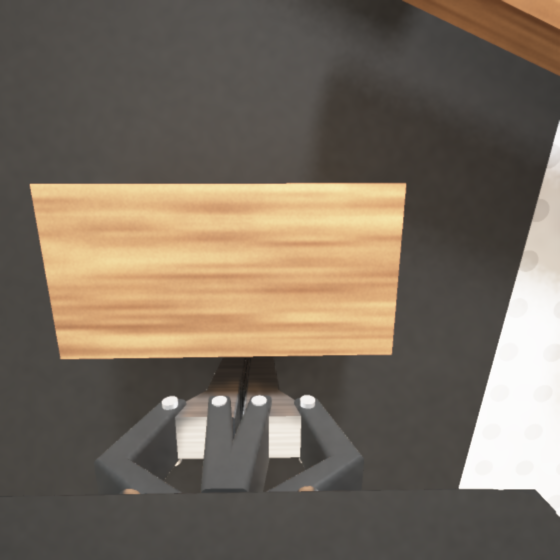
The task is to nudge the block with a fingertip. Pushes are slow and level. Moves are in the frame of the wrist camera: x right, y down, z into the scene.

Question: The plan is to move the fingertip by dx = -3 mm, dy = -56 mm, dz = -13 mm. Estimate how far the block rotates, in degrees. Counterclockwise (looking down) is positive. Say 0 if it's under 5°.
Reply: 0

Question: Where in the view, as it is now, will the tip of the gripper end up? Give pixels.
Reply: [236, 236]
